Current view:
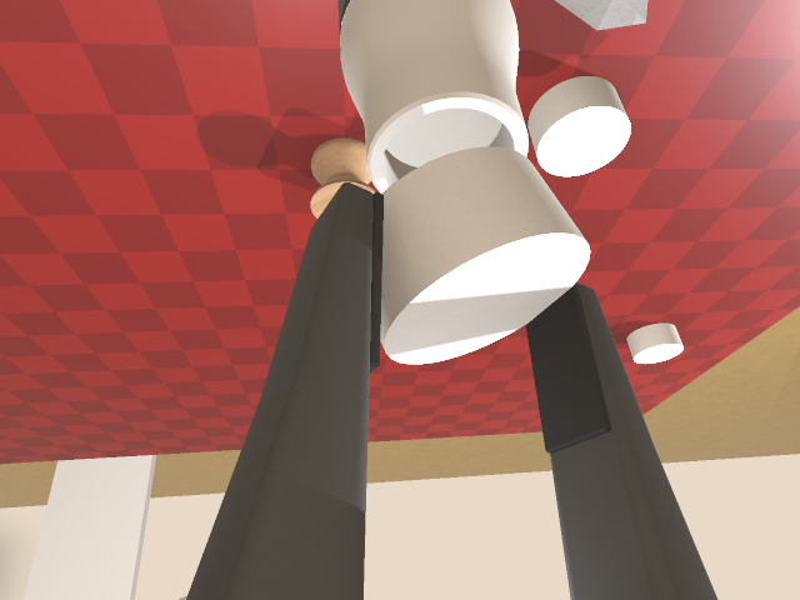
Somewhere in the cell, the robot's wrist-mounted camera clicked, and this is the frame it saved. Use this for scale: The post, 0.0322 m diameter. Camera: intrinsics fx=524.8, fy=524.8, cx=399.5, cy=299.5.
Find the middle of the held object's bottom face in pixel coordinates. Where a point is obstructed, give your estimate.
(442, 225)

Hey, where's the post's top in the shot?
(448, 162)

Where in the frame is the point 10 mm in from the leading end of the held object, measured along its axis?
(466, 268)

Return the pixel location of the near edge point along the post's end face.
(438, 99)

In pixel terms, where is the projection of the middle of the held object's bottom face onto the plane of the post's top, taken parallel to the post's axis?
(432, 162)

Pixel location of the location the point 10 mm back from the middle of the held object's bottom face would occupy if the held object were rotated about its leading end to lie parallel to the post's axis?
(450, 271)

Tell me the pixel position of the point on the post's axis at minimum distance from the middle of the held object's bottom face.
(459, 225)

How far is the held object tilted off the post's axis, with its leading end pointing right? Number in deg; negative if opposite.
-17

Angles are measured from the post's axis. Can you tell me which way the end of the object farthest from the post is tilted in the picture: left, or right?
Right

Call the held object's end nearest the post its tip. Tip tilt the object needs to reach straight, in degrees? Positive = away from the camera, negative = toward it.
+6°

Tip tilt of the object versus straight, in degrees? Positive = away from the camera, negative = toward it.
-6°

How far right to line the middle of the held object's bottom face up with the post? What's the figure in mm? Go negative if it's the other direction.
2.9

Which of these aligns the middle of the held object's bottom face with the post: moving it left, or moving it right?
Right

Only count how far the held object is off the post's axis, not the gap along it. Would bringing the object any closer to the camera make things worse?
Yes
